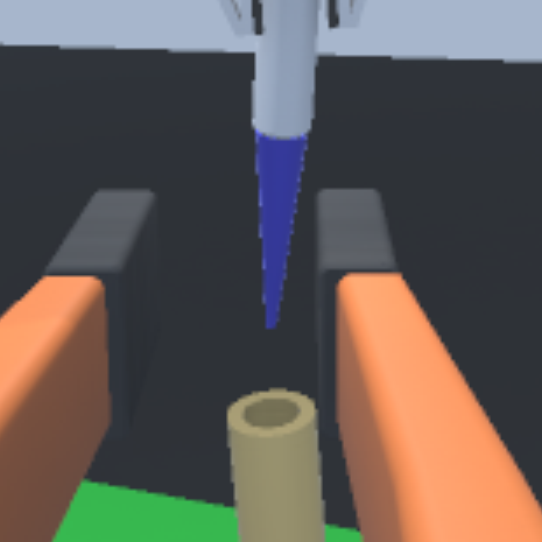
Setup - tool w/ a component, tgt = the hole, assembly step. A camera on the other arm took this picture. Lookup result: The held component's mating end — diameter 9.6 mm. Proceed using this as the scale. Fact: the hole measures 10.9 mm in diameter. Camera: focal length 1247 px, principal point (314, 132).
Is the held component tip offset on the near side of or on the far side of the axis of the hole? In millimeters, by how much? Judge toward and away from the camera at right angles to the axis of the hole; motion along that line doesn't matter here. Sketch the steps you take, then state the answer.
Lower end at (271, 326), hole at (271, 412)
Gap along the axis ≈ 12.1 mm
Pushed straight in, it lands at (275, 381)
Its miss has a component of 30.6 px to the far side
Scale that way ≈ 2.59 px/mm
Offset = 30.6 / 2.59 = 11.8 mm
Answer: 11.8 mm to the far side
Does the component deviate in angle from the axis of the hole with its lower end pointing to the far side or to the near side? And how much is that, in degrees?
5° to the far side
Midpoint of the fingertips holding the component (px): (296, 28)
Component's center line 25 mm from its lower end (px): (277, 209)
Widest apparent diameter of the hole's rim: 58 px
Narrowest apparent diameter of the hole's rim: 29 px
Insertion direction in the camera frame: [0.07, 0.95, 0.30]
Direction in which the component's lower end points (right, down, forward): [-0.06, 0.93, 0.37]
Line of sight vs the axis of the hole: 60°
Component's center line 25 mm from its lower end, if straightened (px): (260, 205)
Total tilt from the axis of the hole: 8°
